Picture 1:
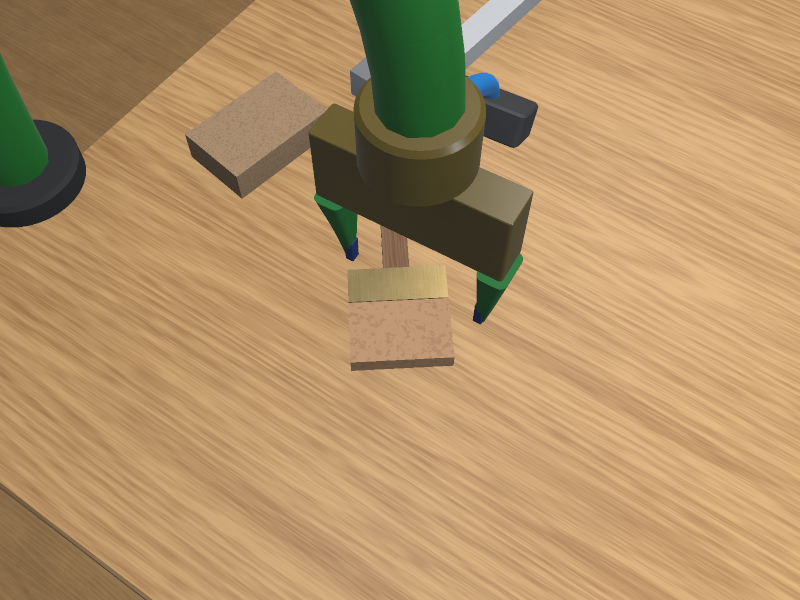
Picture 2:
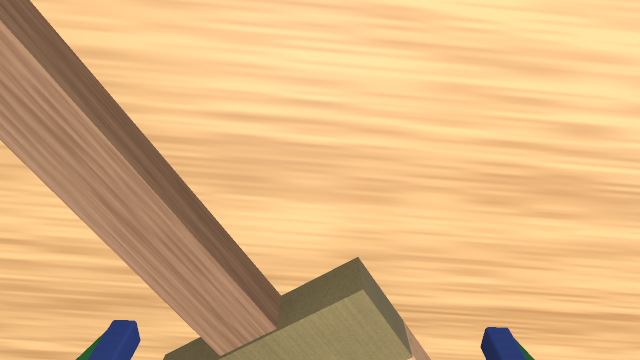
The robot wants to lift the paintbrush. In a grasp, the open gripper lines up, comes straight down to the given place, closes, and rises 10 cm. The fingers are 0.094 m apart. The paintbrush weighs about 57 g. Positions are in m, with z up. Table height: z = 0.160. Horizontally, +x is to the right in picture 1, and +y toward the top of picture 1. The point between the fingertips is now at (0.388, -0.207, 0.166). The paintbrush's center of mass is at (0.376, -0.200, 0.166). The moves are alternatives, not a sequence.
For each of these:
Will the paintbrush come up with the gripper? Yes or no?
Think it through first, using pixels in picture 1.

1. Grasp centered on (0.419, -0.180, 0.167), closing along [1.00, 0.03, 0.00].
Open fingertips: (390, 254) and (523, 251)
Their height above the table: 0.007 m
Way in: a finger hits the paintbrush at (389, 255).
Answer: No

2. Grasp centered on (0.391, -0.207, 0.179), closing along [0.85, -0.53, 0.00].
Open fingertips: (360, 246) and (479, 308)
Their height above the table: 0.019 m
Way in: clear.
Between the pads: nothing. They close 0.006 m short of it.
Answer: No
